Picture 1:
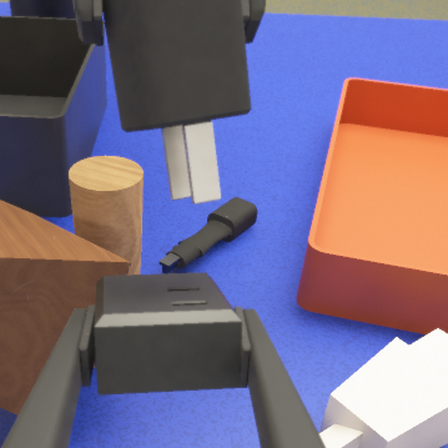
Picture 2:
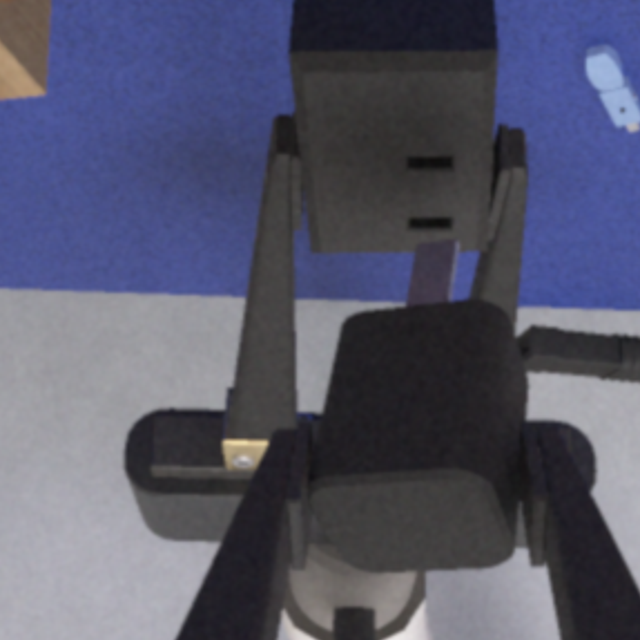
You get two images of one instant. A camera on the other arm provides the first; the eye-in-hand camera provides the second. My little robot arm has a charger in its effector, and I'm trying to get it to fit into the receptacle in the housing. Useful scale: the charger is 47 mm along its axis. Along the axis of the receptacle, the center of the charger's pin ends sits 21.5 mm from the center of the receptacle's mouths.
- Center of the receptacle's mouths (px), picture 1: [186, 295]
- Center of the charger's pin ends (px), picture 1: [195, 200]
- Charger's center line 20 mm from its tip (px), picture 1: [183, 106]
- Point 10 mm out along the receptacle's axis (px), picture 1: [185, 253]
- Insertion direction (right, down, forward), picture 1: [0.01, 0.95, 0.32]
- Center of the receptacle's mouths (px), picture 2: [430, 195]
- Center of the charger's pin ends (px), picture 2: [448, 274]
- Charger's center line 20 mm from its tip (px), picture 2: [434, 373]
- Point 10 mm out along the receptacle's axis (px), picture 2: [431, 236]
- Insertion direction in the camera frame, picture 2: [-0.02, -0.82, 0.57]
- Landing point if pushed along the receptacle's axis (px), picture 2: [445, 181]
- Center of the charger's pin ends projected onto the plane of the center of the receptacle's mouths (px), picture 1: [195, 292]

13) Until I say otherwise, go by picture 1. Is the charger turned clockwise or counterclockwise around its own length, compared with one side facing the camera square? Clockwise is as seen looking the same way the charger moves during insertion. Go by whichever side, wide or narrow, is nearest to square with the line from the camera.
Counterclockwise

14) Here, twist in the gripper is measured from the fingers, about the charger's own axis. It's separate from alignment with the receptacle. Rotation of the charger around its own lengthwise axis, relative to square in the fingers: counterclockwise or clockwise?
Counterclockwise

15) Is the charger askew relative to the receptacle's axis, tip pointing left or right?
Right

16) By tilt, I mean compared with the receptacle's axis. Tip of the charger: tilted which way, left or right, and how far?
7.5° to the right

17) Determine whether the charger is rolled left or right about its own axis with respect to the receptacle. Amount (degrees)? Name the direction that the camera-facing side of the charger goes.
15.5° right

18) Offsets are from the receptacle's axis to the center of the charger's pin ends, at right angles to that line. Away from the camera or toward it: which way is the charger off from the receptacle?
away

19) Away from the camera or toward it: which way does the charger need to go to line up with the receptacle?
toward
